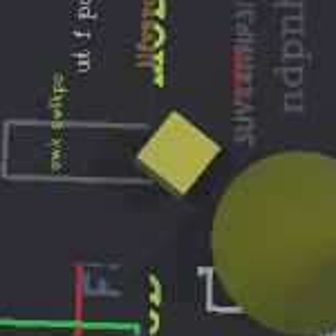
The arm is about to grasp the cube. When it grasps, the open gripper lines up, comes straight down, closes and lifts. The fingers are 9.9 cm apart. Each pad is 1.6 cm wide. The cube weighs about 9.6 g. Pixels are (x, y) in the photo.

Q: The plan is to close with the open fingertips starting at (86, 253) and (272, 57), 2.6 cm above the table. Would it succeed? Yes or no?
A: No
